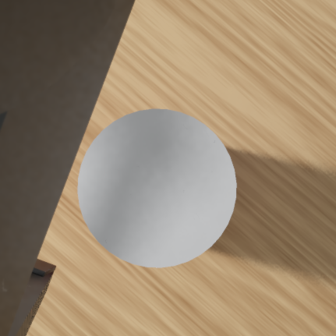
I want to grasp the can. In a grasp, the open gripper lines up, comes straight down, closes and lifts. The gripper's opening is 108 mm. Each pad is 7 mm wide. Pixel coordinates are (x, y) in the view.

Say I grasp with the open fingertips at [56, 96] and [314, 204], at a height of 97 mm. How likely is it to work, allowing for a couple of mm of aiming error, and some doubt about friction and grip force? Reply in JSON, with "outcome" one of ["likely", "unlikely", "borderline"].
{"outcome": "borderline"}
